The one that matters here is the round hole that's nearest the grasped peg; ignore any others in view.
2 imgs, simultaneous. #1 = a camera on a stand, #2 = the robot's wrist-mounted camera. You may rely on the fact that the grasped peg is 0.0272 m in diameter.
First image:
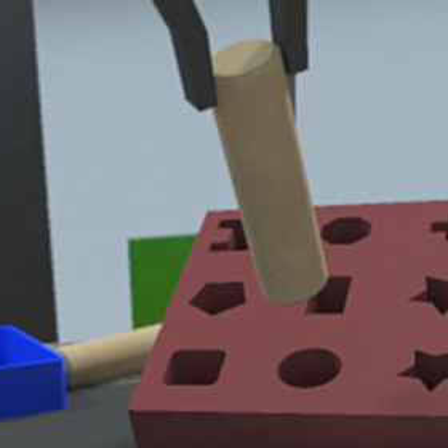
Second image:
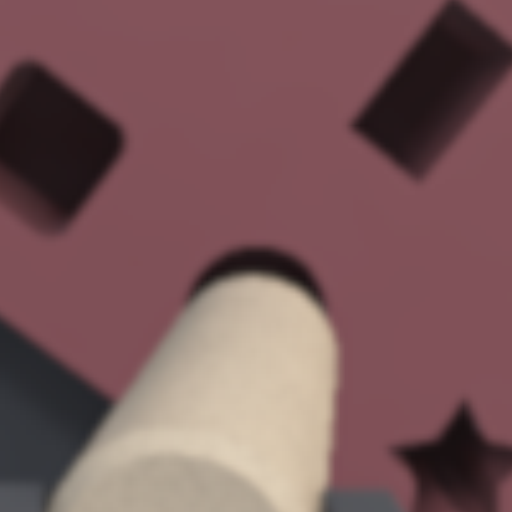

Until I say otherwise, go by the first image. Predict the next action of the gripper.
Swing the grasped peg's back end 6° to the right and 3° away from the viewer, pivoting on its tip. Shift the grasped peg 2.6 mm to the right. Then slide it straight in.

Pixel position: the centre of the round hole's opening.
(309, 367)

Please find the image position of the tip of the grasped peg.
(294, 286)

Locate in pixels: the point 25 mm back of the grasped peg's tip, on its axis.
(282, 235)

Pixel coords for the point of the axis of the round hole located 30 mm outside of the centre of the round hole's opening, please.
(303, 310)

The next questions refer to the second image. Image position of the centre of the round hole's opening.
(256, 316)

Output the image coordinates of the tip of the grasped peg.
(252, 358)

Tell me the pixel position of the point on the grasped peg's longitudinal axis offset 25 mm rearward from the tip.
(240, 392)

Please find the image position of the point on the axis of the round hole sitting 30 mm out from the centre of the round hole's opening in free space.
(264, 348)

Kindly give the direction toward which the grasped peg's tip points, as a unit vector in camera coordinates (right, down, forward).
[0.12, -0.28, 0.95]

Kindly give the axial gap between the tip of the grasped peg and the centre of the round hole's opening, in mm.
42.5

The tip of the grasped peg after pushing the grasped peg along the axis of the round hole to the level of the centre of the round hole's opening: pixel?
(243, 311)

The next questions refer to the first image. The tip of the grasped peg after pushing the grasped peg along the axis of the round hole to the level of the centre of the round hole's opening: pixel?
(303, 369)
